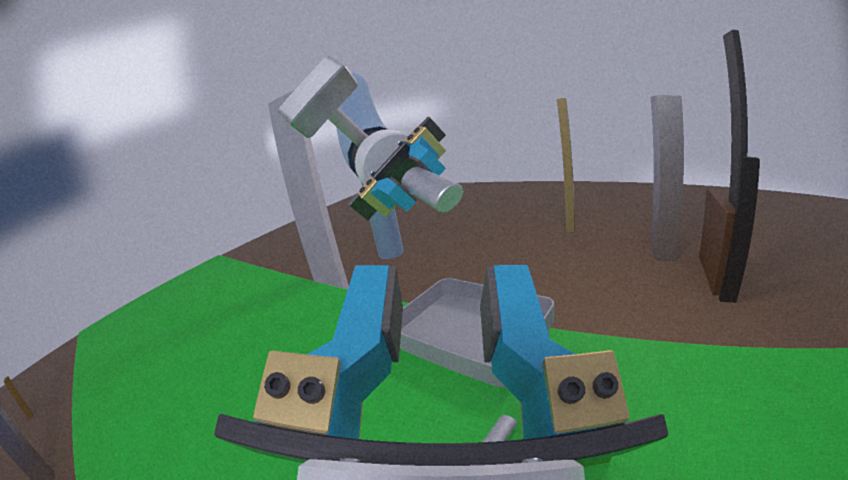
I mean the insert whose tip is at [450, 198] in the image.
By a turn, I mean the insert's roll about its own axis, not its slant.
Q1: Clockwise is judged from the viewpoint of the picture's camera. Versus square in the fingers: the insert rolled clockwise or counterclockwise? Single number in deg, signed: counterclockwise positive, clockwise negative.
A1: -4
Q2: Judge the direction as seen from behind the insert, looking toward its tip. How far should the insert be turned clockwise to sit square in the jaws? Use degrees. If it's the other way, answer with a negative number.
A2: 4
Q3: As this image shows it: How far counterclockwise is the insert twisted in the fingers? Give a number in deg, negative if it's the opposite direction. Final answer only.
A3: -4
